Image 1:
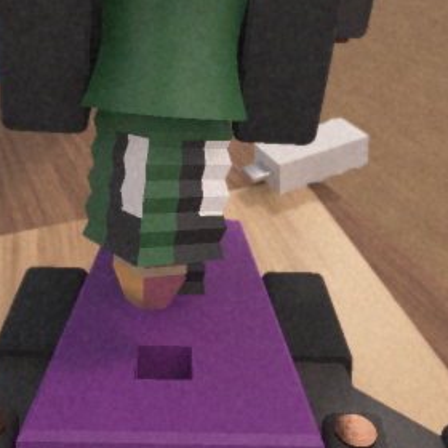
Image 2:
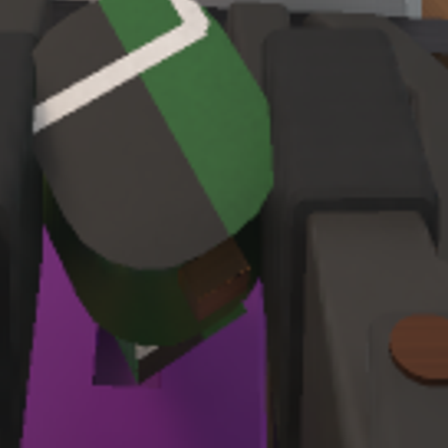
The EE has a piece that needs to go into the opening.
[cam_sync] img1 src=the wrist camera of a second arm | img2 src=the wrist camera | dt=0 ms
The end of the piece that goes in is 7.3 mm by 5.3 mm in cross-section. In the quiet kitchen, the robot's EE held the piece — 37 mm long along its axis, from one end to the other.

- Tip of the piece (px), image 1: x=145, y=303
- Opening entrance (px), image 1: x=164, y=361
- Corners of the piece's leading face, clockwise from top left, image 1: x=126, y=299, x=148, y=296, x=165, y=307, x=142, y=310
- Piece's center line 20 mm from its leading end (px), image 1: x=161, y=124
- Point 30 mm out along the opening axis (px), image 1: x=172, y=95
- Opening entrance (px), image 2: x=129, y=336
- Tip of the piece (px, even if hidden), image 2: x=156, y=296
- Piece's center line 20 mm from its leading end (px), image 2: x=152, y=210
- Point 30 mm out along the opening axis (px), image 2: x=138, y=197
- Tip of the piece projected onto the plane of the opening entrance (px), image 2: x=153, y=324
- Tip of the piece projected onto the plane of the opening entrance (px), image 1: x=143, y=366

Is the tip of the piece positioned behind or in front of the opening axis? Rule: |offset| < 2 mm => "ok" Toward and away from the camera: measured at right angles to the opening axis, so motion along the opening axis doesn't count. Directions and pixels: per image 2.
ok

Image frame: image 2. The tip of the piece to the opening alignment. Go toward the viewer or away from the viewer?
Toward

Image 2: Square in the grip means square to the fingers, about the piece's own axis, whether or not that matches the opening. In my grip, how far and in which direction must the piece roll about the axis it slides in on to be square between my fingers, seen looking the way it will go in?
29° clockwise

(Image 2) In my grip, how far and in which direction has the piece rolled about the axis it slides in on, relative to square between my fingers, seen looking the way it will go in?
29° counterclockwise

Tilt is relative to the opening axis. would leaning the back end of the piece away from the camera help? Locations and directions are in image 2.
yes

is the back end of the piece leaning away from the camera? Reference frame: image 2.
no

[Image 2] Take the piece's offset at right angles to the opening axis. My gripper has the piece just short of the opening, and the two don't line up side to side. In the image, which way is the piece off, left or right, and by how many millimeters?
Right, 2.2 mm

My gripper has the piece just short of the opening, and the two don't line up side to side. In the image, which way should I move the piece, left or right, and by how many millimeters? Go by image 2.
Left, 2.2 mm

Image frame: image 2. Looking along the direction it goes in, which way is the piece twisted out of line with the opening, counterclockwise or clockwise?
It's twisted 32° counterclockwise out of line.

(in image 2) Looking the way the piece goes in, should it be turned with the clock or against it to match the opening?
With it

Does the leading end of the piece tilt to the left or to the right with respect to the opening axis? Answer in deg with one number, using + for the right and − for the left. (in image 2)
3

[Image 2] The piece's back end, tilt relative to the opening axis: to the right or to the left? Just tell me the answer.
Left
